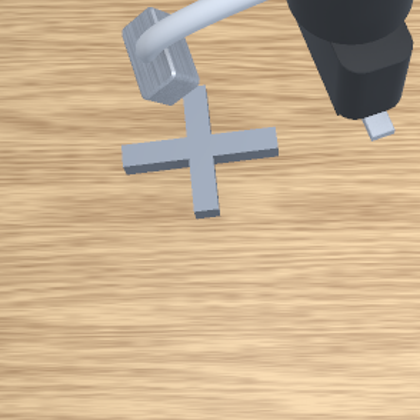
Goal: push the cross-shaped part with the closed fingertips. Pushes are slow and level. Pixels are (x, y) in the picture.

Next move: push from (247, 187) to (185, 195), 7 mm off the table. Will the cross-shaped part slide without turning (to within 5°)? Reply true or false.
false
